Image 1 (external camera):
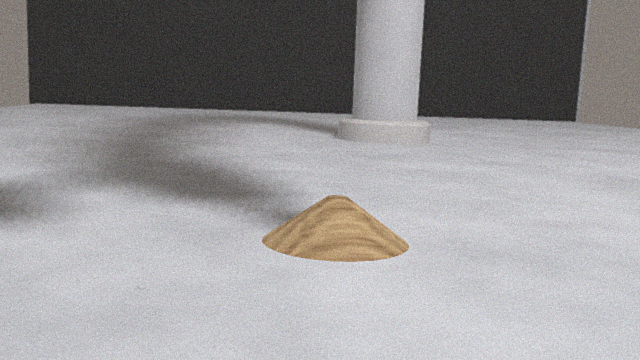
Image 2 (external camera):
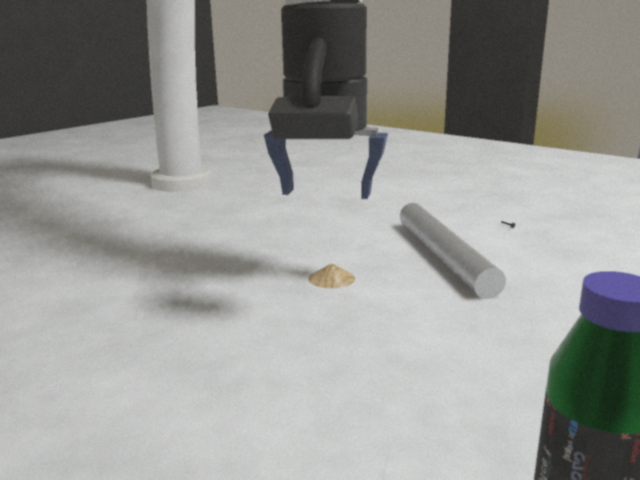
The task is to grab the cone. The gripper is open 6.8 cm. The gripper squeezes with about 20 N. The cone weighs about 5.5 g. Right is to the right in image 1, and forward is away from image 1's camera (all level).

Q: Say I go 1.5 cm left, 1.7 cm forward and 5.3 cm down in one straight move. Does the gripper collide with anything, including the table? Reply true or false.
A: false
